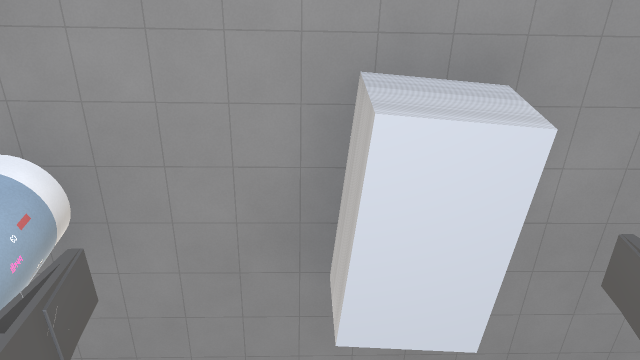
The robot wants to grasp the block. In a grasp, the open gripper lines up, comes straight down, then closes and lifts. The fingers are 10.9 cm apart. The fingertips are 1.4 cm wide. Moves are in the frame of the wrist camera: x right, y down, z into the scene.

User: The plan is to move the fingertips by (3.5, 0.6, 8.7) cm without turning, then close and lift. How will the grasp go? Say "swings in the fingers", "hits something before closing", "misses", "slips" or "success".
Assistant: success
